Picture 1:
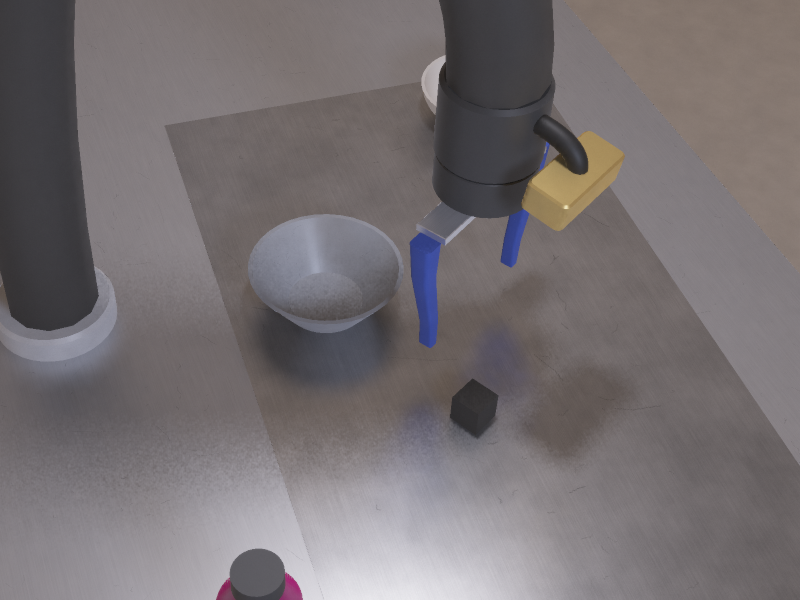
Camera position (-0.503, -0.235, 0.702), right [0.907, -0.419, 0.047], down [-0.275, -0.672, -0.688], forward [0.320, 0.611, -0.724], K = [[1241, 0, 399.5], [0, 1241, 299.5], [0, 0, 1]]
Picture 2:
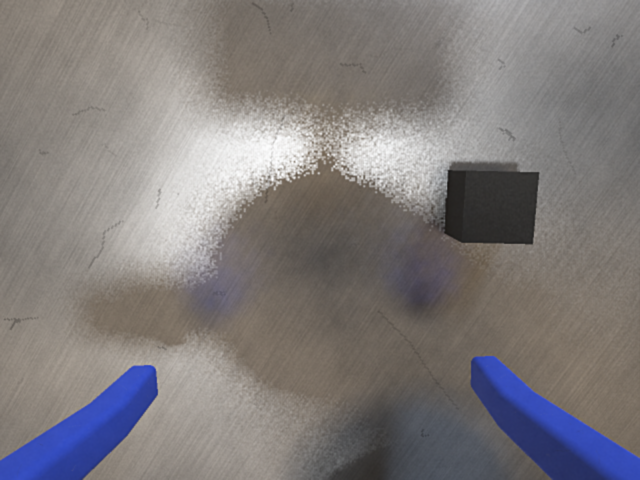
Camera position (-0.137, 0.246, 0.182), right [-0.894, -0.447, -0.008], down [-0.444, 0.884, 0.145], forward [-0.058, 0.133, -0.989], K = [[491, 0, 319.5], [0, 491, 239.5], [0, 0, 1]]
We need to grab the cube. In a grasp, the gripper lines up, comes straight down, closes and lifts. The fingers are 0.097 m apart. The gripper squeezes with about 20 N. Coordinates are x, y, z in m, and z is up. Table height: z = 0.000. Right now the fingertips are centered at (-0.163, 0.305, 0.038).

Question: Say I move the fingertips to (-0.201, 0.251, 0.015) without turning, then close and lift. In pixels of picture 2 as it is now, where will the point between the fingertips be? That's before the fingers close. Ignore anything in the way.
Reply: (482, 265)

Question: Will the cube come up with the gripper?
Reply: No

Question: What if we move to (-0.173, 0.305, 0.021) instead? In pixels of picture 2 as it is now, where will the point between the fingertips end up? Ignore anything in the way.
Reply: (342, 369)

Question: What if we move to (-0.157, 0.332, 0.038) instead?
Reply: (260, 441)

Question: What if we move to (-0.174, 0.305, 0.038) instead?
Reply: (346, 393)

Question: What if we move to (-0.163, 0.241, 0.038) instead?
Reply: (411, 192)

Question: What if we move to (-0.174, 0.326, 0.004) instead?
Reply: (317, 398)
